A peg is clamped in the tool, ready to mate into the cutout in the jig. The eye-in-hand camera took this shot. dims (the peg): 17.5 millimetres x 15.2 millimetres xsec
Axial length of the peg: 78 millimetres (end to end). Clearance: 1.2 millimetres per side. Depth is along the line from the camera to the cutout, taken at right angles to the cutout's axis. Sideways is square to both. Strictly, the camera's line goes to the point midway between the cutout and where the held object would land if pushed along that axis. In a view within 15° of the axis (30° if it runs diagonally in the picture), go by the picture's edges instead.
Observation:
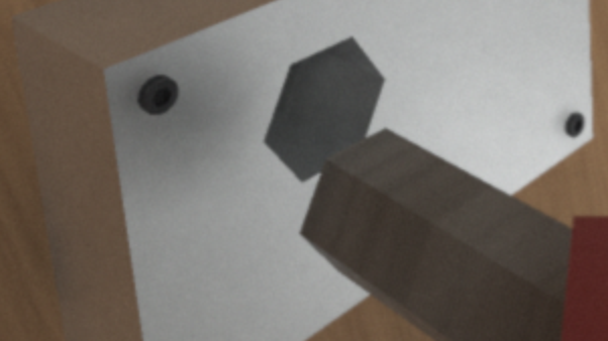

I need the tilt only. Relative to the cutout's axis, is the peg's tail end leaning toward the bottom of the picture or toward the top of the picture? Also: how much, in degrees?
Down, 2°
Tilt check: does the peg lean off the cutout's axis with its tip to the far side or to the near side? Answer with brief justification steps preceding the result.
If it were straight, the peg would be seen about 47° from end-on
It's seen about 46° from end-on
Its tail end leans 47 - 46 = 1° to the near side, so its tip points to the far side
Answer: Far side
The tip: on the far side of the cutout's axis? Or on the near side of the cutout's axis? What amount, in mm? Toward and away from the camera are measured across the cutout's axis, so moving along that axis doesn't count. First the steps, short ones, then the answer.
Tip at [361, 197], cutout at [327, 108]
Gap along the axis ≈ 16.4 mm
Pushed straight in, it lands at [281, 153]
Its miss has a component of 17.4 px to the near side
Scale that way ≈ 5.42 px/mm
Offset = 17.4 / 5.42 = 3.2 mm
Answer: Near side, 3.2 mm
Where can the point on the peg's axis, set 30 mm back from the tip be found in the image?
[535, 306]
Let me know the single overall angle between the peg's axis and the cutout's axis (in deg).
3°
